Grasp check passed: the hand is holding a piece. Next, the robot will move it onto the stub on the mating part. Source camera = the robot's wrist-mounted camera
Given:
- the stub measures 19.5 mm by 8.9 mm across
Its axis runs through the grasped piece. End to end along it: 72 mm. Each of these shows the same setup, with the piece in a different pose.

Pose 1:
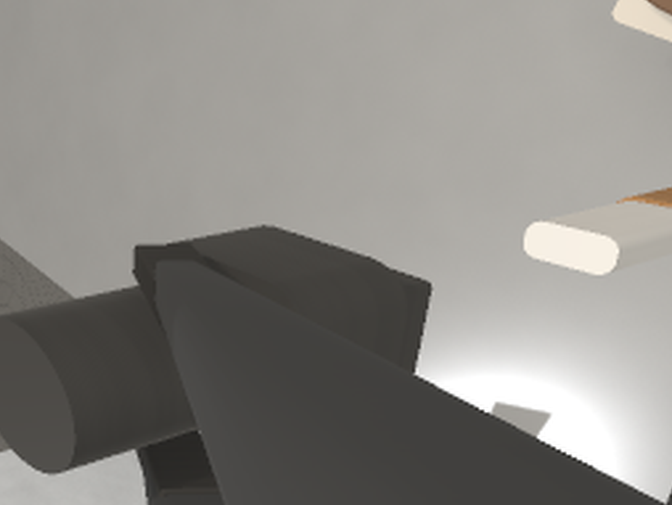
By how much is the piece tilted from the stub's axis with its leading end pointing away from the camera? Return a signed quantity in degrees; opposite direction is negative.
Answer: 0
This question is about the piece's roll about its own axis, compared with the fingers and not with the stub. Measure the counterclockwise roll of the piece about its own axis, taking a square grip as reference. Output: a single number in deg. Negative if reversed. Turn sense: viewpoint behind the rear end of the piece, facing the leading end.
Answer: 0
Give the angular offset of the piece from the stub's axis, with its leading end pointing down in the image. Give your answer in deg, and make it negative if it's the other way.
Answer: 0
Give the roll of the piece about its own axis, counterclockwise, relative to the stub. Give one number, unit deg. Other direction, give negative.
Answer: 0
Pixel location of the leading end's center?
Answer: (355, 303)
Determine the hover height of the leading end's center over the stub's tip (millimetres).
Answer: 69.0 mm

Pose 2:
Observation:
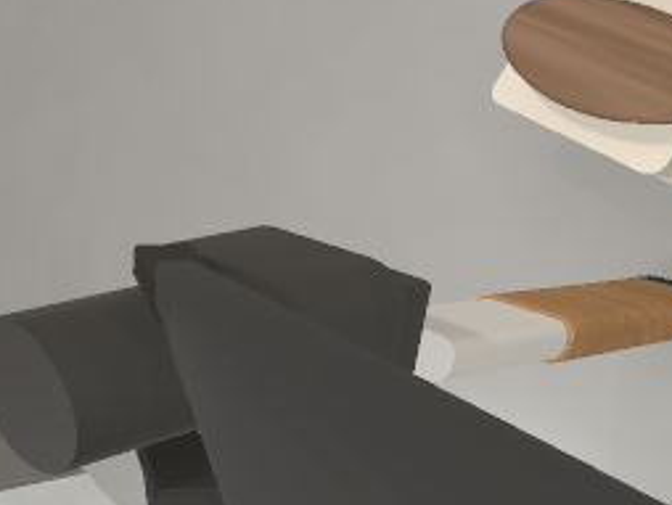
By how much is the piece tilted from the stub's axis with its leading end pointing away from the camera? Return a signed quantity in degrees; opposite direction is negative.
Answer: -3
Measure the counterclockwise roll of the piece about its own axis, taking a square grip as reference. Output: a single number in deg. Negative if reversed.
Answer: 0
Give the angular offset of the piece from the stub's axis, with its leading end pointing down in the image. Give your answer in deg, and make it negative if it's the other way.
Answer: -6
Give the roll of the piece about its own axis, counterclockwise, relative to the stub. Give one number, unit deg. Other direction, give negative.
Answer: -1
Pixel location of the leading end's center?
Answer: (354, 303)
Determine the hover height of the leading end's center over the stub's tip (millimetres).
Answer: 8.5 mm
